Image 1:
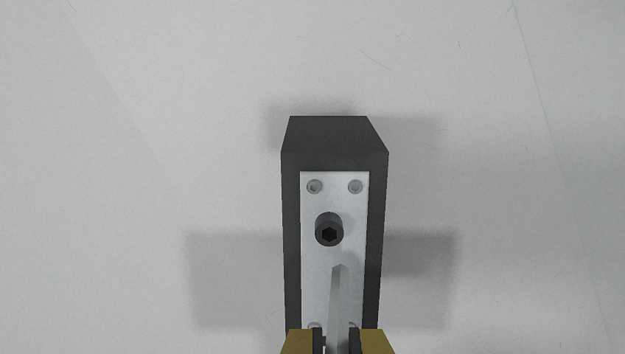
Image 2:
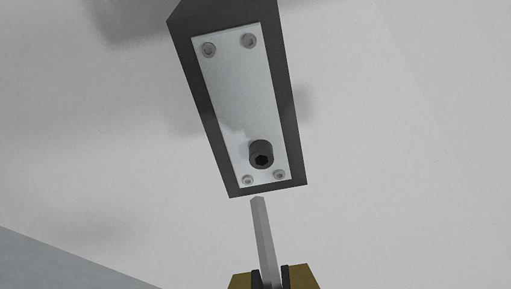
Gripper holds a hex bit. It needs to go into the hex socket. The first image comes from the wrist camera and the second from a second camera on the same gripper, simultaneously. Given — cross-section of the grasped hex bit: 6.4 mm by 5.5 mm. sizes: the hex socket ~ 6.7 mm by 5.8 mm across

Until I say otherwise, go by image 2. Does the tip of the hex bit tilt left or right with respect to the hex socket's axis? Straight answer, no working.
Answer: Left
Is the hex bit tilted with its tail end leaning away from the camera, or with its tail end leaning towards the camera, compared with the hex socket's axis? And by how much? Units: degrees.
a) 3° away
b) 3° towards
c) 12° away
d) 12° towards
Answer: a
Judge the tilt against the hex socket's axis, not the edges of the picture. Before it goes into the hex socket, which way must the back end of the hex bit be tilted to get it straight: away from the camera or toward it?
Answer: The back end must be tilted 3° toward the camera.
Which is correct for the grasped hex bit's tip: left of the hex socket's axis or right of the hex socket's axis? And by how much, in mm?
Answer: 2.7 mm left
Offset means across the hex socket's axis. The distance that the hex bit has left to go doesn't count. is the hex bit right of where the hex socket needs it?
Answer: no
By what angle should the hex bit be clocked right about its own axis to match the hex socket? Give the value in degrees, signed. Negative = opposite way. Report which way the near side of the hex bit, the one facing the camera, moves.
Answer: 0
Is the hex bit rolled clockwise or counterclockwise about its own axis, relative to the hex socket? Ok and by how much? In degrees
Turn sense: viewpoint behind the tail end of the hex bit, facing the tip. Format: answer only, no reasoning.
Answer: 0°
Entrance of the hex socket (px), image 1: (329, 234)
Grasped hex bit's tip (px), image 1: (340, 271)
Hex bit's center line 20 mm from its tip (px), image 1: (339, 306)
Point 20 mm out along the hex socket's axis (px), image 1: (331, 262)
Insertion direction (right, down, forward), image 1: [0.00, -0.34, 0.94]
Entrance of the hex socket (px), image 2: (261, 160)
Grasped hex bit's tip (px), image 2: (257, 200)
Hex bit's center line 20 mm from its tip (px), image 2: (265, 244)
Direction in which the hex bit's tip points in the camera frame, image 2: [-0.13, -0.61, 0.78]
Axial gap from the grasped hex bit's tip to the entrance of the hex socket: 25.2 mm
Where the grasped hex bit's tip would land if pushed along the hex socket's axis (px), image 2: (255, 160)
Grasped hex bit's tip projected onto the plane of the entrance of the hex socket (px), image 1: (336, 235)
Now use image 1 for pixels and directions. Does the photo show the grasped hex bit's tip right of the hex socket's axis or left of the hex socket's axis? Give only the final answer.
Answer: Right
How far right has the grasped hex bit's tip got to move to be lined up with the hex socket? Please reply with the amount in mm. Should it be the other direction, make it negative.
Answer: -2.6
